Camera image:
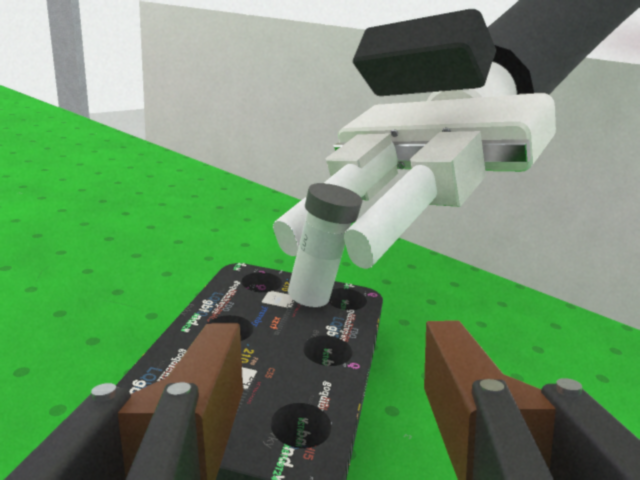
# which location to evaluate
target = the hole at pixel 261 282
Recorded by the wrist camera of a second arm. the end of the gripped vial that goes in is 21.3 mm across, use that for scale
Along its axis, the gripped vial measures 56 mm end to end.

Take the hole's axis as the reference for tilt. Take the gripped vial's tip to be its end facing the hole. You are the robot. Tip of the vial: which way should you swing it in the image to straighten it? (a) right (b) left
a

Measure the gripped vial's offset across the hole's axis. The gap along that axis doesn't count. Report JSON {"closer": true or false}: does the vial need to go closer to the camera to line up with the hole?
{"closer": false}

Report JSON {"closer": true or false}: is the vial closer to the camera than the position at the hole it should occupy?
{"closer": true}

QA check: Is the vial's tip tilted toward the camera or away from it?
The tip is tilted 2° away from the camera.

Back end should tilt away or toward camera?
away

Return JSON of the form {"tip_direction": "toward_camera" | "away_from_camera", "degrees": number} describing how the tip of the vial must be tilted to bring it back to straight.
{"tip_direction": "toward_camera", "degrees": 2}

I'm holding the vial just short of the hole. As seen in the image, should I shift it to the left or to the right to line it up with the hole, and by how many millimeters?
To the left, 25 mm

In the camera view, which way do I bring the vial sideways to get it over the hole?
To the left

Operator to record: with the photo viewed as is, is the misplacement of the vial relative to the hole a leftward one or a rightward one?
Rightward
